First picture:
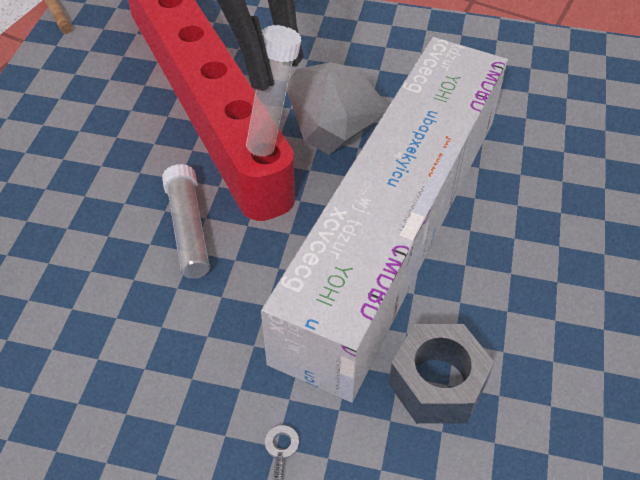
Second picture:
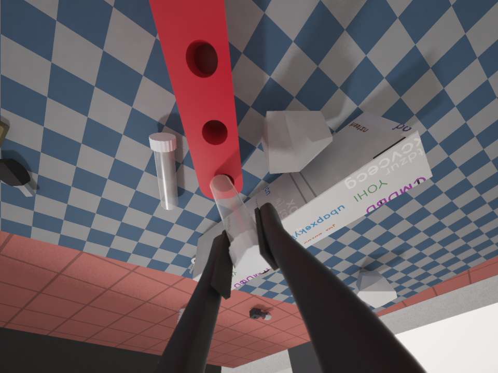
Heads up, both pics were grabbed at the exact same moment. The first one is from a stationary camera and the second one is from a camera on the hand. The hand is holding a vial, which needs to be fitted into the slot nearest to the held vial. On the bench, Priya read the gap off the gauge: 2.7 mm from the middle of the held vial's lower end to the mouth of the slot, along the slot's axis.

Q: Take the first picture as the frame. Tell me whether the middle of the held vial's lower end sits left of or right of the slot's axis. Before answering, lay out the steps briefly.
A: Leading end at [259, 148], slot at [265, 153]
Gap along the axis ≈ 2.7 mm
Pushed straight in, it lands at [260, 152]
Its miss has a component of 5.5 px left
Scale that way ≈ 1.99 px/mm
Offset = 5.5 / 1.99 = 2.8 mm
Answer: left

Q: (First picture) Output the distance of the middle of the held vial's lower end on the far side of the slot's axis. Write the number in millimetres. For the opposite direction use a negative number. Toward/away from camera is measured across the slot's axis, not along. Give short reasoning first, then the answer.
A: The first picture: leading end at [259, 148], slot at [265, 153]
The second picture: leading end at [220, 183], slot at [223, 183]
Let g be the gap along the axis, d the offset away from the first picture's camera, and s the offset to the right in the first picture
s ≈ -2.8 mm
In the first picture it looks 2.6 mm out along the axis: 0.69 g + 0.72 d = 2.6
In the second picture it looks 0.2 mm out along the axis: 0.55 g - 0.82 d + 0.17 s = 0.2
Solving: g = 2.7 mm, d = 1.0 mm
Answer: 1.0

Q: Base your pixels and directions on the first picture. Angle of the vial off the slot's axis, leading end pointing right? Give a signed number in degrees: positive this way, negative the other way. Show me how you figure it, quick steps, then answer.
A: Leading end at [259, 148]
50 mm back along its center line: [276, 62]
If it were straight, that would be at [253, 70]
The difference has a component of 24.1 px right
At about 2.2 px/mm, that's 24.1 / 2.2 = 11.0 mm
Its back end leans asin(11.0 / 50) = 13° that way, so its leading end points left
Answer: -13

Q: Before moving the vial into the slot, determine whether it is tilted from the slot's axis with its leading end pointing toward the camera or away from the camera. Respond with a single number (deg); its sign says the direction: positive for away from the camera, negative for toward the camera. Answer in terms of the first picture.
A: -8
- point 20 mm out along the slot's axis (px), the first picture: [263, 124]
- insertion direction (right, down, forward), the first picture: [0.00, 0.61, 0.79]
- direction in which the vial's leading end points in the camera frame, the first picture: [-0.21, 0.71, 0.68]
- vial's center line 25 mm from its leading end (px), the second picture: [229, 204]
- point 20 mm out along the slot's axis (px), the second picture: [223, 201]
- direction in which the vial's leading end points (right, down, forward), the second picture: [-0.33, -0.48, 0.81]
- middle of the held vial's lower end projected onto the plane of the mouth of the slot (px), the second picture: [220, 181]

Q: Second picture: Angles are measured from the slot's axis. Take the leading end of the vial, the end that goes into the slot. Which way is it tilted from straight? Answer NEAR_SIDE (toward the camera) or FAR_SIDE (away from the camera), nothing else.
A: FAR_SIDE
